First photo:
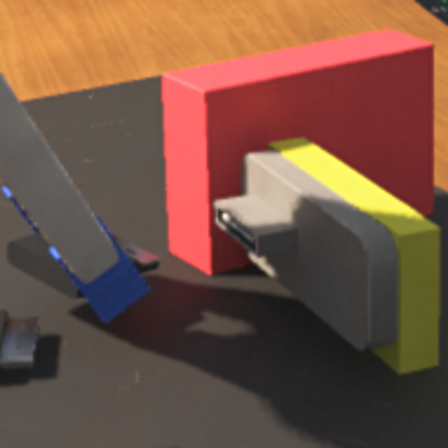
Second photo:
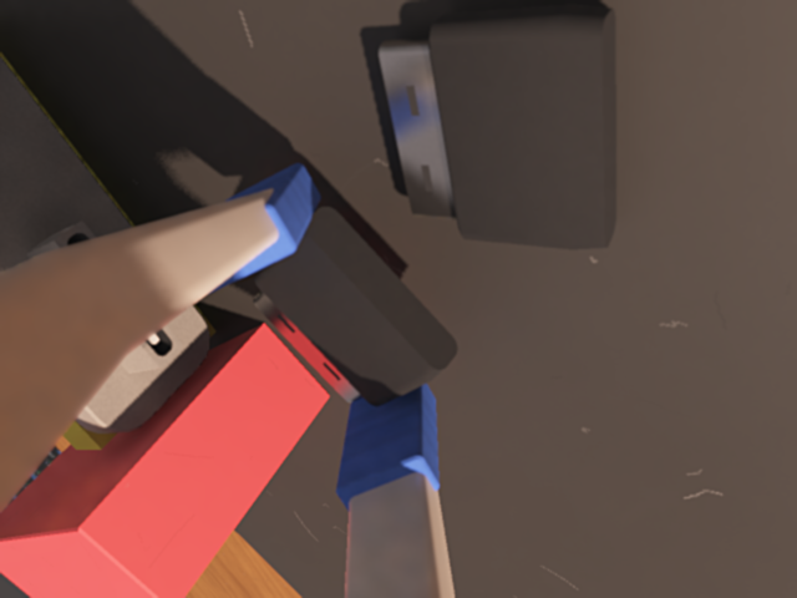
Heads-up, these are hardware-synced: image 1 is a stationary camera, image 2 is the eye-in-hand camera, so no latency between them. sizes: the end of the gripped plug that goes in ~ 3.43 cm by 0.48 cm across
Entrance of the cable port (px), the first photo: [236, 228]
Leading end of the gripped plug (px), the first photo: [127, 248]
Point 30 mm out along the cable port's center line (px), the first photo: [154, 243]
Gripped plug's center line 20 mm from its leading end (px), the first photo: [83, 259]
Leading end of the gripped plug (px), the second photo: [307, 347]
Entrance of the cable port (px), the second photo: [122, 296]
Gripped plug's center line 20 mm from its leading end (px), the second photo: [343, 319]
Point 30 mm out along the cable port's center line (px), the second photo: [195, 274]
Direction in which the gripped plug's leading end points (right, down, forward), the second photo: [-0.49, 0.36, 0.79]
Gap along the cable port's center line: 29.0 mm
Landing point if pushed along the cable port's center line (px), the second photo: [233, 359]
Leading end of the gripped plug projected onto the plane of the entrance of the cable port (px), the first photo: [203, 234]
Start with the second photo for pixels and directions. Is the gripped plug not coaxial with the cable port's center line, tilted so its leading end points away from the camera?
Yes
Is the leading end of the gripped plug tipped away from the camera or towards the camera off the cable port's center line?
Away
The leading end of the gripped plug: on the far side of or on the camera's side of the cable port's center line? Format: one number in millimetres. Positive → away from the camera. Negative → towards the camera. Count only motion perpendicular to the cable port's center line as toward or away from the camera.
+26.3
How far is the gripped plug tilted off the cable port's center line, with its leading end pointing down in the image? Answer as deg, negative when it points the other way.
+15.3
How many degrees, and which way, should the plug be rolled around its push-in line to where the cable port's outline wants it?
3.8° counterclockwise.
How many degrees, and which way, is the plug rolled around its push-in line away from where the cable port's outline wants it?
3.8° clockwise.
